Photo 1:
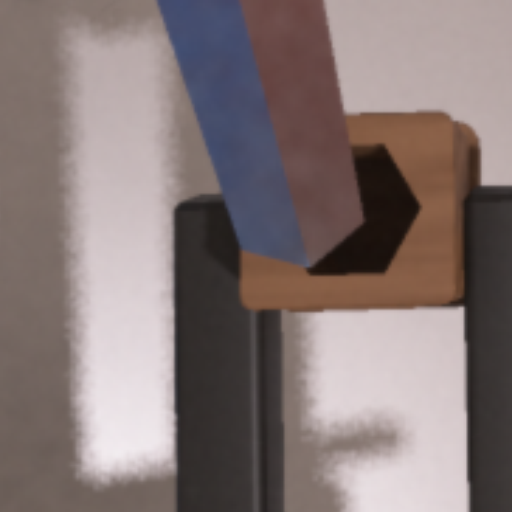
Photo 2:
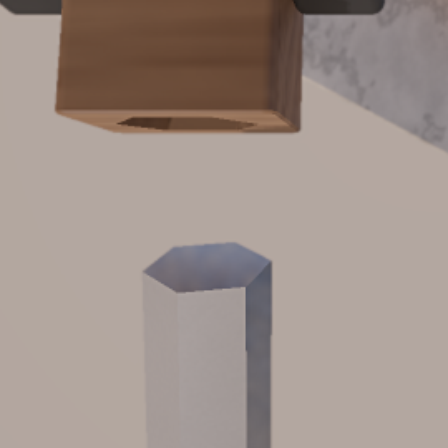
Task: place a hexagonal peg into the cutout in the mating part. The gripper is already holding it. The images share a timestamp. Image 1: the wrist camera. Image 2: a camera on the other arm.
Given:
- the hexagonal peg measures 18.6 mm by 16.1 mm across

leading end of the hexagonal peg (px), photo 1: (297, 204)
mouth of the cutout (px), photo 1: (347, 209)
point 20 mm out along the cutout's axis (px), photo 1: (327, 205)
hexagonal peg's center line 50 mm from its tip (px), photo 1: (247, 10)
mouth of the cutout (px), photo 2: (187, 124)
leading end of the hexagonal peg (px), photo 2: (208, 266)
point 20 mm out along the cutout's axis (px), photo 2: (181, 259)
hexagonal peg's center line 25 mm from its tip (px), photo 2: (209, 418)
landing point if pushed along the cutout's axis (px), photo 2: (213, 124)
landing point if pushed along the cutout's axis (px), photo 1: (320, 208)
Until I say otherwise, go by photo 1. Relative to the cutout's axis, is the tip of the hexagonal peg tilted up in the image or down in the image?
down
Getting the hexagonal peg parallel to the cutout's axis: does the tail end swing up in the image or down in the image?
down
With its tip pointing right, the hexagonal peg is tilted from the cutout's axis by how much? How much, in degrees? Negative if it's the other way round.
-1
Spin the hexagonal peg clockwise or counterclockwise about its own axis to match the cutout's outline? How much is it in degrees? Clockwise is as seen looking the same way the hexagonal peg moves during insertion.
counterclockwise, 17°
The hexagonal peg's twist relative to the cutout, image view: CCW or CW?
CW
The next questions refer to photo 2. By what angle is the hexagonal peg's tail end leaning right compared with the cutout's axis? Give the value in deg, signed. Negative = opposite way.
3
